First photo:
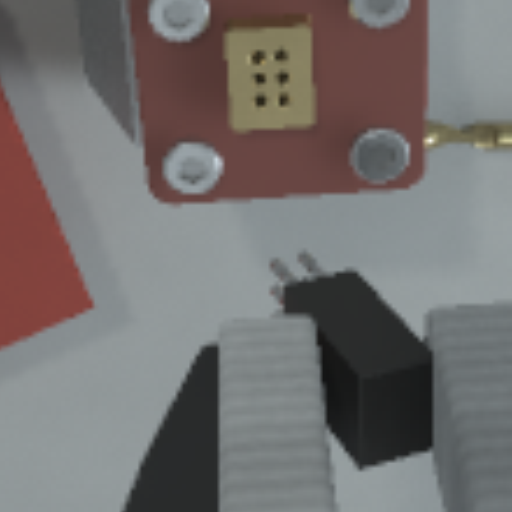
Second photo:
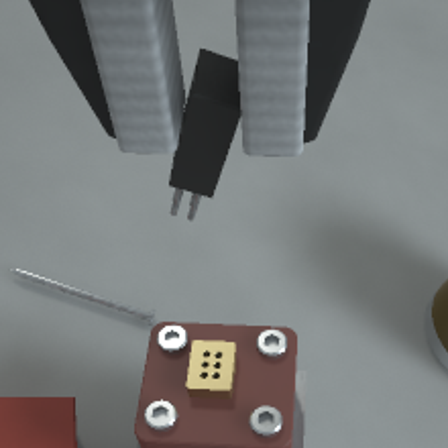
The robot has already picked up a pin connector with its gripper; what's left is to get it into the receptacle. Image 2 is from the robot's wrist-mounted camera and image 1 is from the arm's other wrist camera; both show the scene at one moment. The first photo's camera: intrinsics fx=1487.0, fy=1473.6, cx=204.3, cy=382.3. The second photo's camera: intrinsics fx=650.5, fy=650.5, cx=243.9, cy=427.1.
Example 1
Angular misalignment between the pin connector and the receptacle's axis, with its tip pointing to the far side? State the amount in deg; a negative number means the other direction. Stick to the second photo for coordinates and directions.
5
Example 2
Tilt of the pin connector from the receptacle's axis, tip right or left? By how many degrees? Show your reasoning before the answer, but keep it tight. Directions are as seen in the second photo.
Tip at (184, 202)
20 mm back along its center line: (219, 85)
If it were straight, that would be at (163, 76)
The difference has a component of 53.9 px right
At about 8.37 px/mm, that's 53.9 / 8.37 = 6.4 mm
Its tail end leans asin(6.4 / 20) = 19° that way, so its tip points left
Final answer: 19 deg left
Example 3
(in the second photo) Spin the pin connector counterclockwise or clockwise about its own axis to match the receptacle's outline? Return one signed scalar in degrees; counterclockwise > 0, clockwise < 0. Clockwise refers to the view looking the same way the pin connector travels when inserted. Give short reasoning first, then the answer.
Across its tip, its midline runs from (173, 199) to (194, 205)
Matched to the receptacle, that would run from (173, 199) to (194, 205)
So it's rolled about 0°
Final answer: 0
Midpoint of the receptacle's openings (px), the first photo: (270, 79)
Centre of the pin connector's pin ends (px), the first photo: (290, 286)
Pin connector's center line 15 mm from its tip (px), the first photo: (363, 374)
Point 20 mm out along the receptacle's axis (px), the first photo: (277, 158)
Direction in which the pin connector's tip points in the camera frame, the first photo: [-0.33, -0.51, 0.80]
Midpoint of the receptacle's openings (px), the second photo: (211, 364)
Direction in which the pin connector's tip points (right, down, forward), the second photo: [-0.29, 0.40, 0.87]
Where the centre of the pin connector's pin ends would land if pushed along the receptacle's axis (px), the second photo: (211, 364)
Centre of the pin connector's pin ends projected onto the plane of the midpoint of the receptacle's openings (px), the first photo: (270, 79)
